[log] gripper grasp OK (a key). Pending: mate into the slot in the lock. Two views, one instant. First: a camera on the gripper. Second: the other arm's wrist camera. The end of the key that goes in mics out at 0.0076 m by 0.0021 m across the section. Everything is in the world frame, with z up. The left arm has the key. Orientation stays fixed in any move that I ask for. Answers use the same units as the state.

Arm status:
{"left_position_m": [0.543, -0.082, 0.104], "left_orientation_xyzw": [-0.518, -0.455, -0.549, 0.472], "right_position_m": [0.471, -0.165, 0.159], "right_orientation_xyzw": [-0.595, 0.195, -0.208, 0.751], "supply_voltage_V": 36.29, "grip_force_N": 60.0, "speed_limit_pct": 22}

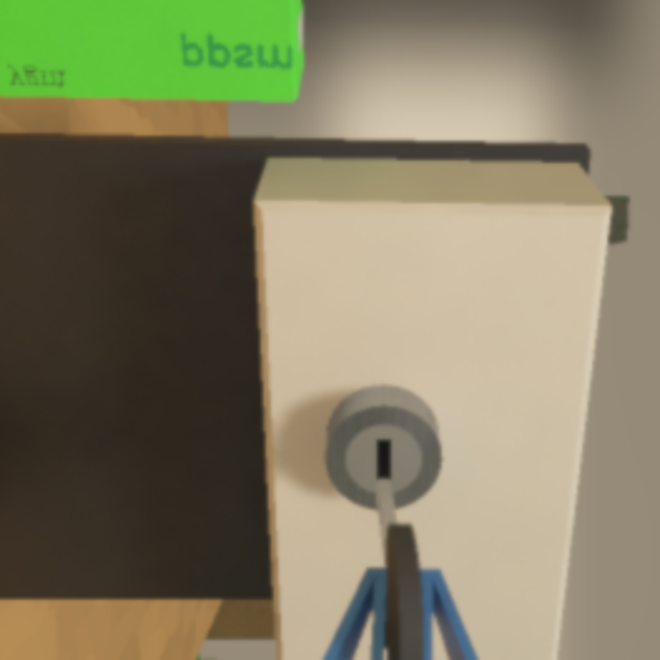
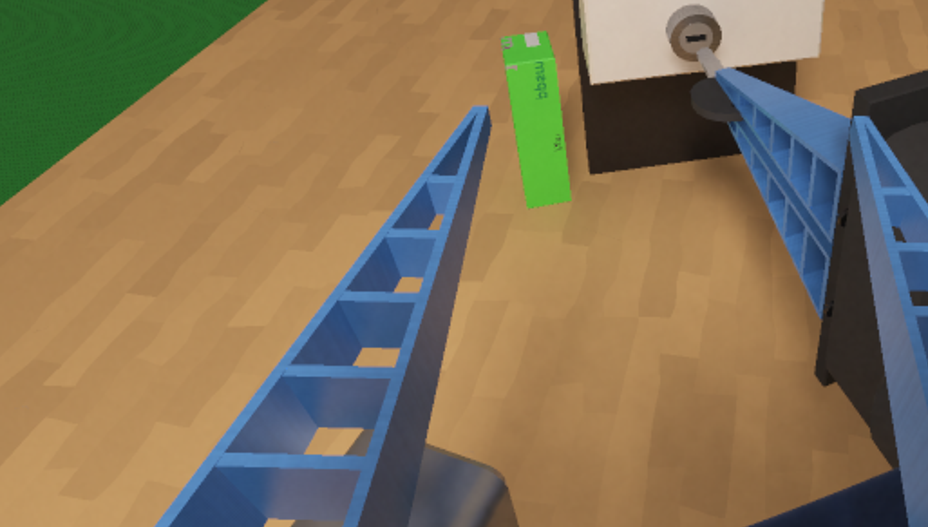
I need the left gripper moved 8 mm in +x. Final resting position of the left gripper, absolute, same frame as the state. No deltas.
[0.551, -0.082, 0.104]
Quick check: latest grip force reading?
60.0 N
